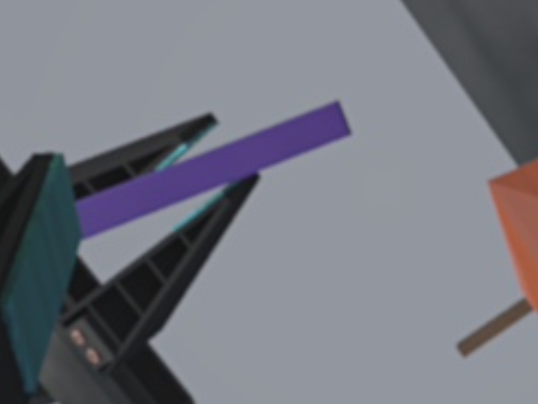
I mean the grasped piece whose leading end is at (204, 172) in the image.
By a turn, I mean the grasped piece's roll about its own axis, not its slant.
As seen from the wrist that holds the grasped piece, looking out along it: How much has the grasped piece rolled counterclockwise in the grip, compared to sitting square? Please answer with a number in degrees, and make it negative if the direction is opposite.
16
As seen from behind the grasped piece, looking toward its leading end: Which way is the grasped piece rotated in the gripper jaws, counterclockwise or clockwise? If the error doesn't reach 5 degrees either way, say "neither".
Counterclockwise
